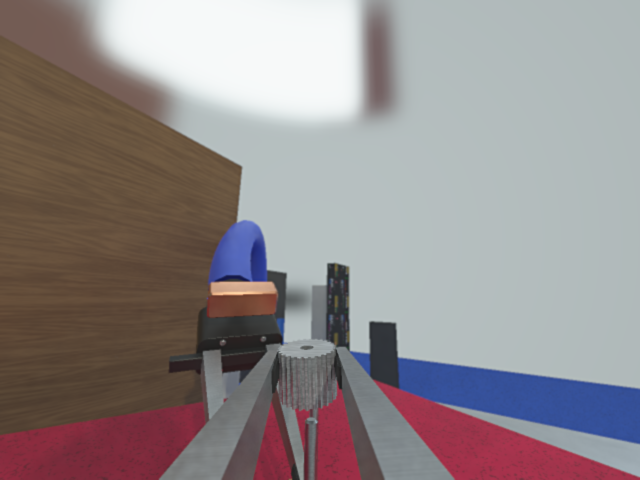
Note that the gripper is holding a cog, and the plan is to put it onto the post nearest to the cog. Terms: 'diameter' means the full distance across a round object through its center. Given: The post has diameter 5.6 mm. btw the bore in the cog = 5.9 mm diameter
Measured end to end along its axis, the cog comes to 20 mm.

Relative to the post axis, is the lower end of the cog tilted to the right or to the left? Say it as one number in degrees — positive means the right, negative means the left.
3
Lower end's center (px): (308, 394)
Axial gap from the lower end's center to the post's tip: 13.0 mm
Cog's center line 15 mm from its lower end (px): (307, 358)

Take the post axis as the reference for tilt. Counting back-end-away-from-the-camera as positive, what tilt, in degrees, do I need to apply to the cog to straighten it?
9 degrees

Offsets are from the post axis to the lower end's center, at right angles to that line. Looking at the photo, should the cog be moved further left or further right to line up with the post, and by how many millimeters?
Further right, 1.6 mm

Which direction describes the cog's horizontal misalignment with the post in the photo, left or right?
Left
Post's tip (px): (311, 419)

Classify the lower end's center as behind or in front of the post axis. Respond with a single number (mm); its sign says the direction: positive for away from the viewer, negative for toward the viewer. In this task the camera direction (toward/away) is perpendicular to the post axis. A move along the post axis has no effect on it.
-9.1
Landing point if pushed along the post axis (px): (307, 428)
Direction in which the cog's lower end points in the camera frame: [0.03, 1.00, -0.07]
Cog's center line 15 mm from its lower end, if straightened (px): (309, 356)
